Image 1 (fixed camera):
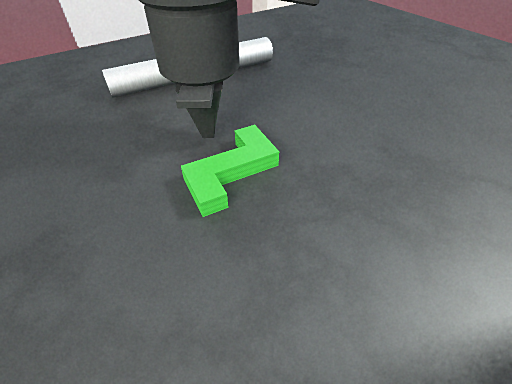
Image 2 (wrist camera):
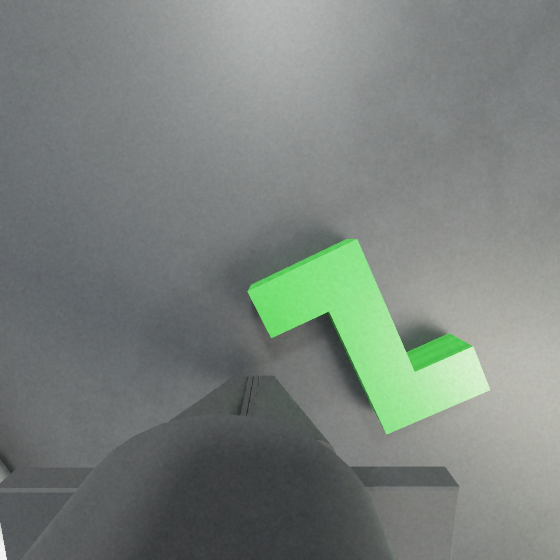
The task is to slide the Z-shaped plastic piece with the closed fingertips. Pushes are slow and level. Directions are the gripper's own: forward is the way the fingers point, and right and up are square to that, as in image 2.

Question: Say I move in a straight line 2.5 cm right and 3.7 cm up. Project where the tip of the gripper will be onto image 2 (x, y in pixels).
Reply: (315, 300)

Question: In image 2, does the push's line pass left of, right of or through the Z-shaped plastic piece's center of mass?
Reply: Left of it

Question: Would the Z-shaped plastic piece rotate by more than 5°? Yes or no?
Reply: Yes

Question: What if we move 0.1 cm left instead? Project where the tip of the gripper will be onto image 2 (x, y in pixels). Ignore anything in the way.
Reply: (252, 386)
